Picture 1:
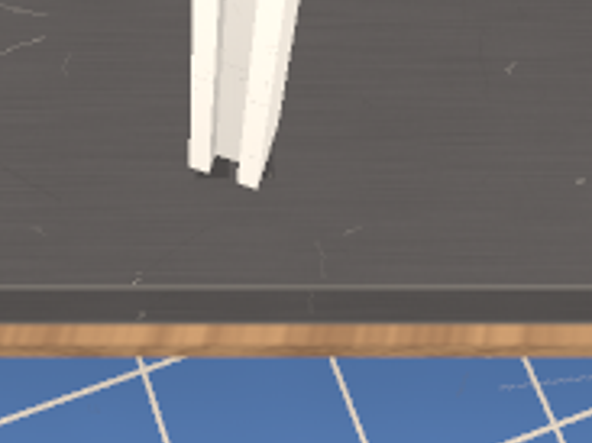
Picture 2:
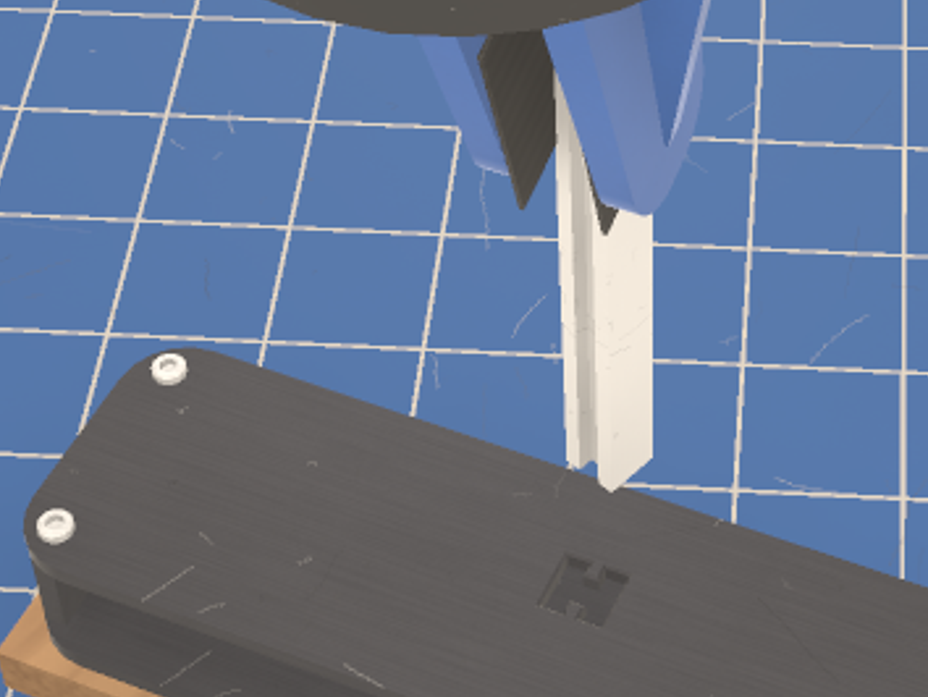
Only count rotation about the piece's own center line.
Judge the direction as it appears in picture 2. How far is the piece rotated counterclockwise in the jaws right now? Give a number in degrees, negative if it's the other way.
-19.3

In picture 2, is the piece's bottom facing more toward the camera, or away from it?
away
